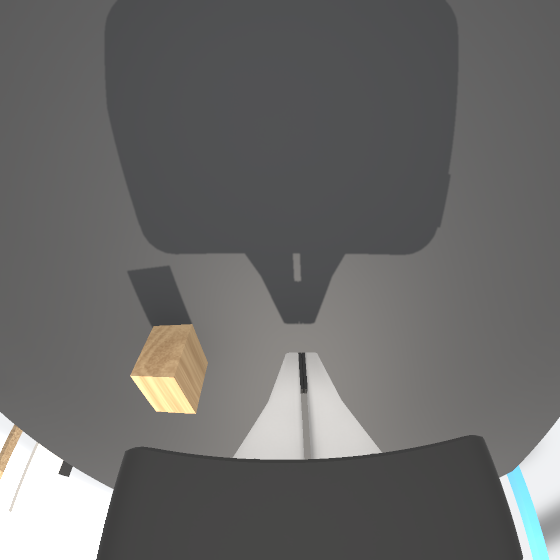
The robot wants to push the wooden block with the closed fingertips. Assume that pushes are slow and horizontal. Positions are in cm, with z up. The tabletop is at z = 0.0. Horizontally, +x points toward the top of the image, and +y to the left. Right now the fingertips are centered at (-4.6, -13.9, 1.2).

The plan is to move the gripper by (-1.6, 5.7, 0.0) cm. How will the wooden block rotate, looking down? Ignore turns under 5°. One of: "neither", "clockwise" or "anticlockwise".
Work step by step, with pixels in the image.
The push goes from (301, 354) to (195, 372).
In the image, it goes mostly left.
The center of mass is at (173, 368). Projected to the push's height, it's at (175, 361).
The push's line passes below the center of mass.
Pushing left, below the center of mass, turns it clockwise.
Answer: clockwise

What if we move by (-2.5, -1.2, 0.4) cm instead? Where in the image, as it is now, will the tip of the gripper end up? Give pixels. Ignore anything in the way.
(321, 389)

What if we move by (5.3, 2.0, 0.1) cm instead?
(255, 260)

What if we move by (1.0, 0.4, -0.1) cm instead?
(293, 338)

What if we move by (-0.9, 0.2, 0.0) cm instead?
(297, 366)

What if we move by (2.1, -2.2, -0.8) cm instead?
(348, 310)

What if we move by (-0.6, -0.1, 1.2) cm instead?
(304, 381)
